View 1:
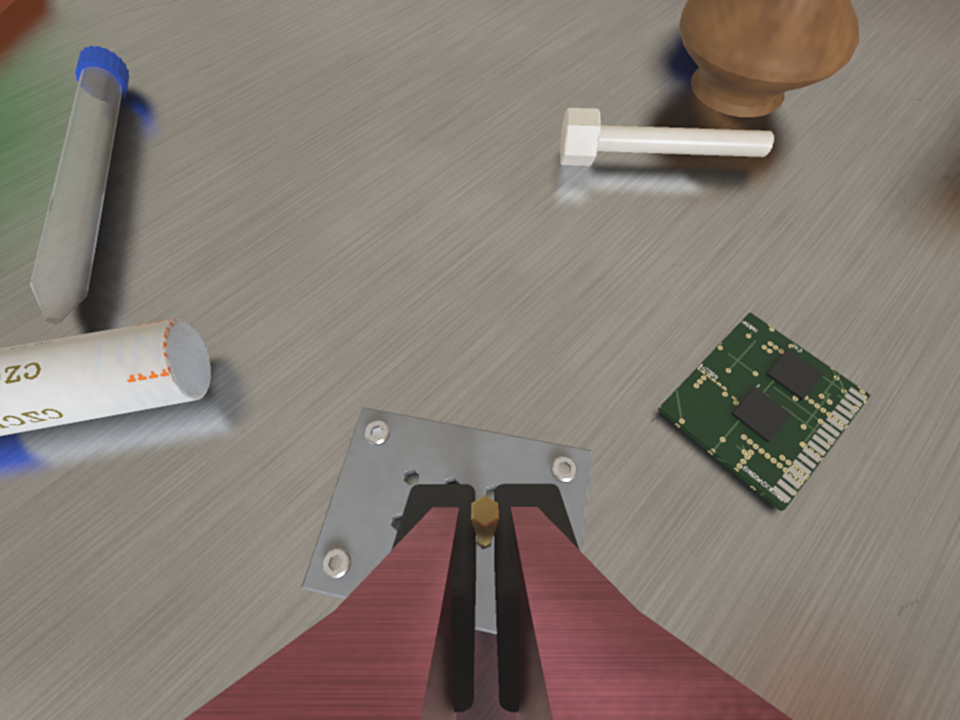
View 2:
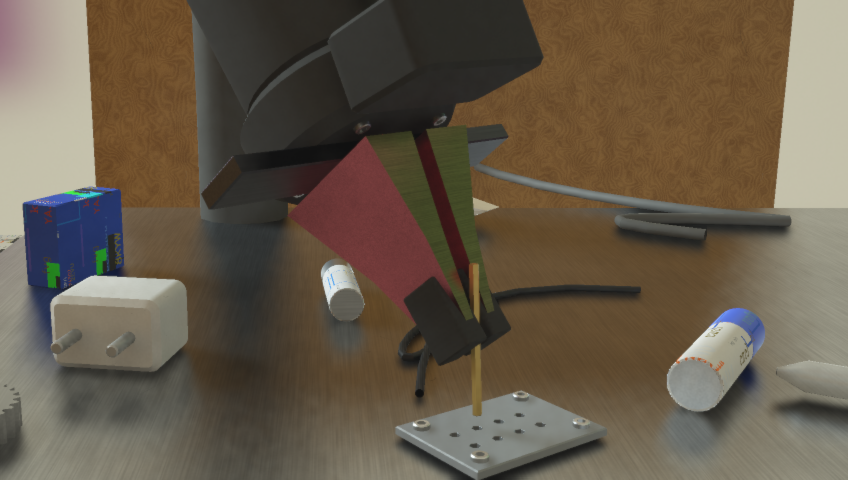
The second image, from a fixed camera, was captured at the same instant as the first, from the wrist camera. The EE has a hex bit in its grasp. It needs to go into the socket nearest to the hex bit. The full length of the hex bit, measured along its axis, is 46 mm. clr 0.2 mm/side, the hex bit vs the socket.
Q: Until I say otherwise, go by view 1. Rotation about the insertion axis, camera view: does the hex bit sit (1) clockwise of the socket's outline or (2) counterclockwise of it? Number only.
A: 2

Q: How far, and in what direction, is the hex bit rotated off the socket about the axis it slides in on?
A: 12 degrees counterclockwise

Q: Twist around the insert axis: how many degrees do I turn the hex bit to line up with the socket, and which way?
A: 12°, clockwise

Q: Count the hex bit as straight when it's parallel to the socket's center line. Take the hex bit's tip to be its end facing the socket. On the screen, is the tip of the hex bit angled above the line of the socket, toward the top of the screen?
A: Yes

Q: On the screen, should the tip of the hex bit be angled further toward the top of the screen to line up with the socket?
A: No

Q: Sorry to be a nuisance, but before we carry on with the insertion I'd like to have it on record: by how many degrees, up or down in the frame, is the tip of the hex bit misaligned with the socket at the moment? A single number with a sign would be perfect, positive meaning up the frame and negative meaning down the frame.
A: +4°
